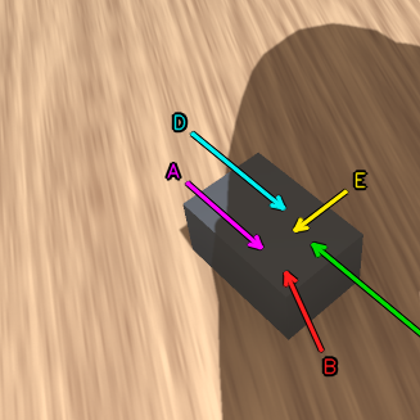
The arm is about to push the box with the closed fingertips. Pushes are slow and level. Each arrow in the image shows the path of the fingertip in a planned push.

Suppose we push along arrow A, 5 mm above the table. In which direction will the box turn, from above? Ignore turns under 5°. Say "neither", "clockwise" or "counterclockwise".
neither
